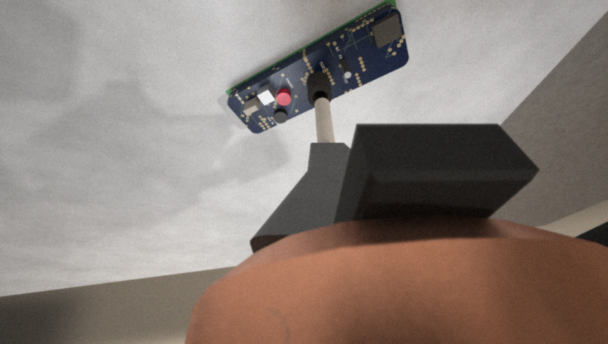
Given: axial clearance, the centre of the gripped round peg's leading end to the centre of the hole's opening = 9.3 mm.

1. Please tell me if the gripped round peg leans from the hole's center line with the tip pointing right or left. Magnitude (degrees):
right, 1°
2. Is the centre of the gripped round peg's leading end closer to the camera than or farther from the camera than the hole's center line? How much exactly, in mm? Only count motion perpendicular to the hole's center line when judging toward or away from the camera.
closer, 2.2 mm
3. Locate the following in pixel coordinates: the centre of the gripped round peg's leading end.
[322, 104]
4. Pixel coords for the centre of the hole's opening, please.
[320, 97]
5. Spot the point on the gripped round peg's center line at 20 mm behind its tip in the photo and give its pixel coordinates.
[325, 134]
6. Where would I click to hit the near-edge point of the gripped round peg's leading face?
[321, 97]
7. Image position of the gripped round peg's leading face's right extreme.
[329, 103]
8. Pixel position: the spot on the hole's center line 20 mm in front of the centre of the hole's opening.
[323, 123]
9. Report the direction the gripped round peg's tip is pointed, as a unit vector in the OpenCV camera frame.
[-0.01, -0.76, 0.65]
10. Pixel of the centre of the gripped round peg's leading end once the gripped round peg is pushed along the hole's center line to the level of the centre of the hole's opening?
[320, 93]
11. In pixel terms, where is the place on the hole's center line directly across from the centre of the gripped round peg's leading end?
[321, 108]
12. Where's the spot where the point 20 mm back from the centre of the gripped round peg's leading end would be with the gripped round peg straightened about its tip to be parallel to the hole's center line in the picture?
[326, 134]
